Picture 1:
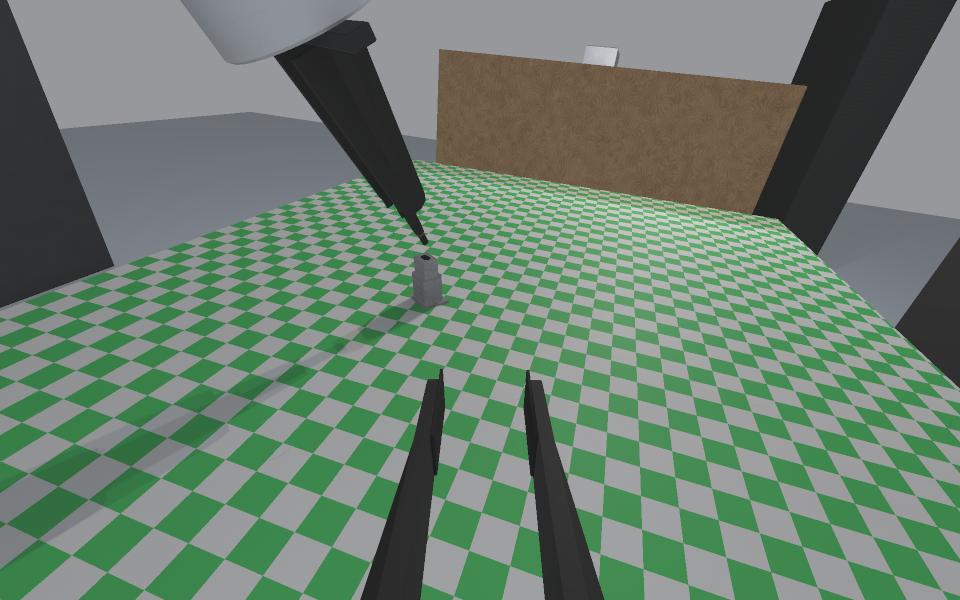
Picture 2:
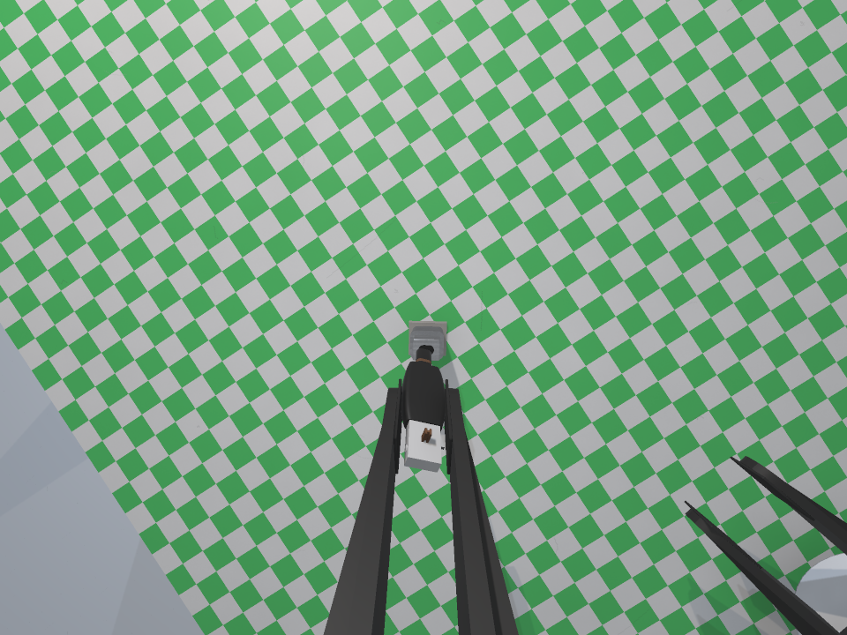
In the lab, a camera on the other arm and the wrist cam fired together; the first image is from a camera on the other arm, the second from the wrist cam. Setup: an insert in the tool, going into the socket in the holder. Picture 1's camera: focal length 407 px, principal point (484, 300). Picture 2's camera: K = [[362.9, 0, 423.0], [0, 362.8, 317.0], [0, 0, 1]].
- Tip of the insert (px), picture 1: (425, 241)
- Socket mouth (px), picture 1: (425, 257)
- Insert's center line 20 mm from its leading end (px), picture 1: (410, 216)
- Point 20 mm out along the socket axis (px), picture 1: (423, 227)
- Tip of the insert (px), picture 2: (423, 352)
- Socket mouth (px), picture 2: (426, 350)
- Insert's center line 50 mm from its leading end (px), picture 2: (422, 448)
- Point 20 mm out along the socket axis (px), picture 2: (425, 359)
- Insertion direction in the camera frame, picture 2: [0.03, -0.11, 0.99]
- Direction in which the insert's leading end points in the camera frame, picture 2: [0.01, -0.52, 0.85]
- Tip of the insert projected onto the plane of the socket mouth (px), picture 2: (424, 348)
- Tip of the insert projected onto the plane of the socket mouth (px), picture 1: (425, 256)
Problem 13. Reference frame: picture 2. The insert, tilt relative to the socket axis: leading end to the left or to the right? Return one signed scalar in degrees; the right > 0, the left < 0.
-1.3
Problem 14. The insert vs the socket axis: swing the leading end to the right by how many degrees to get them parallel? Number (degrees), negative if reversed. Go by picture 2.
1.3
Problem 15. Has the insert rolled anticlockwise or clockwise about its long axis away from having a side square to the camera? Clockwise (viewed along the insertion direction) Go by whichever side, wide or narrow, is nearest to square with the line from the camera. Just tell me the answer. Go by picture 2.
Clockwise
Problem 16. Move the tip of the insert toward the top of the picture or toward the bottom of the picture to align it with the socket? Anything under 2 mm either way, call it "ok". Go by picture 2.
ok
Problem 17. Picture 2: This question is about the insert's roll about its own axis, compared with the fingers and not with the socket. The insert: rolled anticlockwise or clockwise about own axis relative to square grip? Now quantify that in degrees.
Clockwise, 16.4°
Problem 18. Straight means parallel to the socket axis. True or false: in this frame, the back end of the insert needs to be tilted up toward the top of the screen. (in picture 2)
True
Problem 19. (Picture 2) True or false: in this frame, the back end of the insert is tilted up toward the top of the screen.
False
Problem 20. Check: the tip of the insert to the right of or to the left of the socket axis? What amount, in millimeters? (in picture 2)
Left, 1 mm
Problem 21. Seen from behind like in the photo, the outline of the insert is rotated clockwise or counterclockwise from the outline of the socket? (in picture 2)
clockwise
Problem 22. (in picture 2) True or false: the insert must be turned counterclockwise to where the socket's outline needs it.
True
